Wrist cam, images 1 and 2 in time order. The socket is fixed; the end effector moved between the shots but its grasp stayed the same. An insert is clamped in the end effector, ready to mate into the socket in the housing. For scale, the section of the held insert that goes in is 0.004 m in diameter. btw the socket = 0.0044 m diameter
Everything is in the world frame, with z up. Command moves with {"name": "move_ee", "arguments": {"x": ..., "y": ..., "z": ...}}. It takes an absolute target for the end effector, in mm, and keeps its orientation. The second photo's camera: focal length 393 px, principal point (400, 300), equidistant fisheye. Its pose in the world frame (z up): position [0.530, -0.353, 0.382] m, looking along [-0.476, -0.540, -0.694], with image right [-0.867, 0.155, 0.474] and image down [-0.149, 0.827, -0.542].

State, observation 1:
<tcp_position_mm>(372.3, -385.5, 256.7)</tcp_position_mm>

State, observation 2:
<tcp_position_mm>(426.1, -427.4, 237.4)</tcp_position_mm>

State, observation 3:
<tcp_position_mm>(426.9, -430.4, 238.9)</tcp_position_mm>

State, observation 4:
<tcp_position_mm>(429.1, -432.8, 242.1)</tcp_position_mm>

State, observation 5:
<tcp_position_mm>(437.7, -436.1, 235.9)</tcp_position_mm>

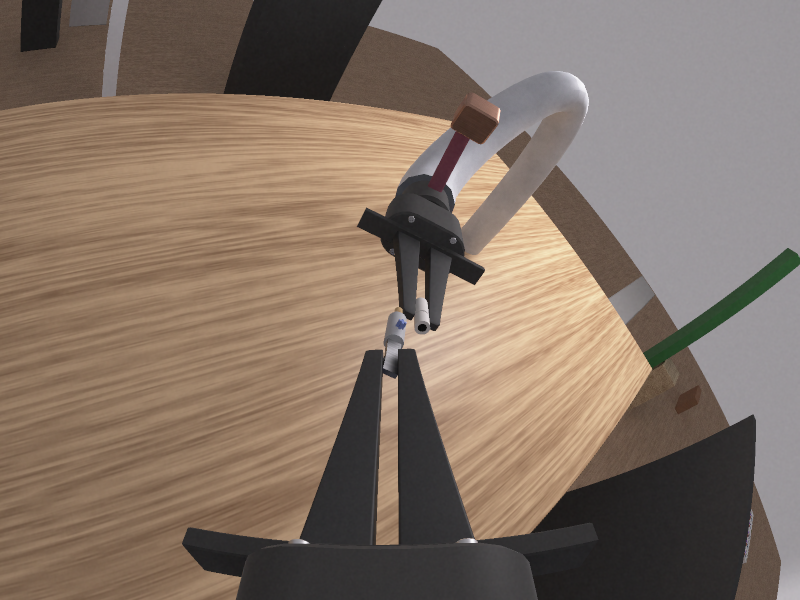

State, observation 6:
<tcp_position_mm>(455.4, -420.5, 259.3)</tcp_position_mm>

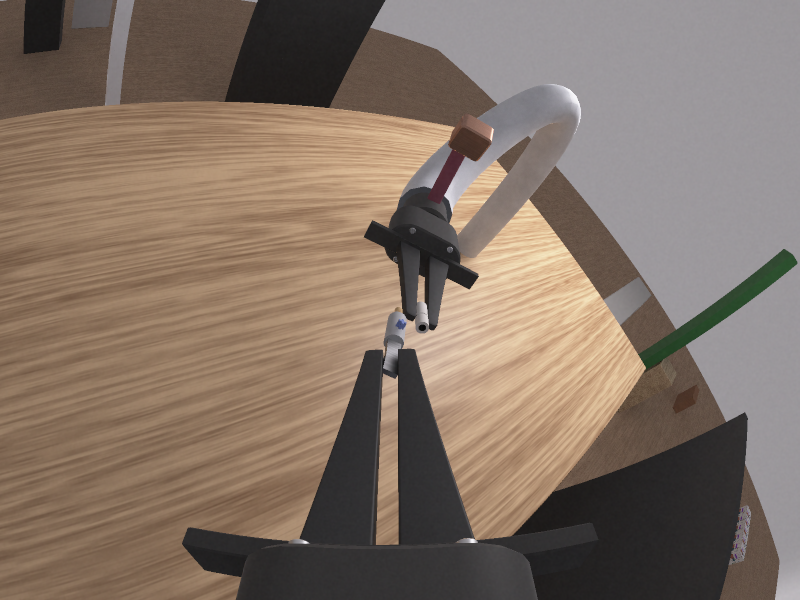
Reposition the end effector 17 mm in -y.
{"name": "move_ee", "arguments": {"x": 455.4, "y": -437.5, "z": 259.3}}
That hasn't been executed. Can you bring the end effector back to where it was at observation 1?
{"name": "move_ee", "arguments": {"x": 372.3, "y": -385.5, "z": 256.7}}
